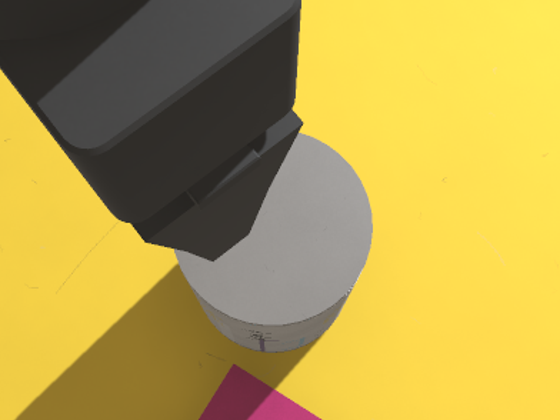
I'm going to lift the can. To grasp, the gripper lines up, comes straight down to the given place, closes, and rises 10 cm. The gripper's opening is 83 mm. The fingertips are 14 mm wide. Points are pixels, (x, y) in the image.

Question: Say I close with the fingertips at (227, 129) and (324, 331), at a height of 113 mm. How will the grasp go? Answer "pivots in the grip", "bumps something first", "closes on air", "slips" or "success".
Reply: closes on air
